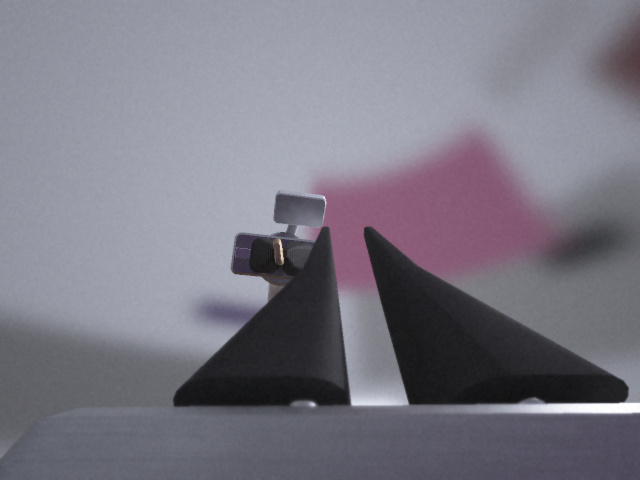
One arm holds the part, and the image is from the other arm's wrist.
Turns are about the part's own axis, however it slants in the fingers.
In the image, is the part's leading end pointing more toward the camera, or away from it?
toward

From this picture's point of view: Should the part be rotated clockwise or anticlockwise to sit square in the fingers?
clockwise

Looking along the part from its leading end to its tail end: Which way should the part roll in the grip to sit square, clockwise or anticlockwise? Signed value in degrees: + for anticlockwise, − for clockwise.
-12.6
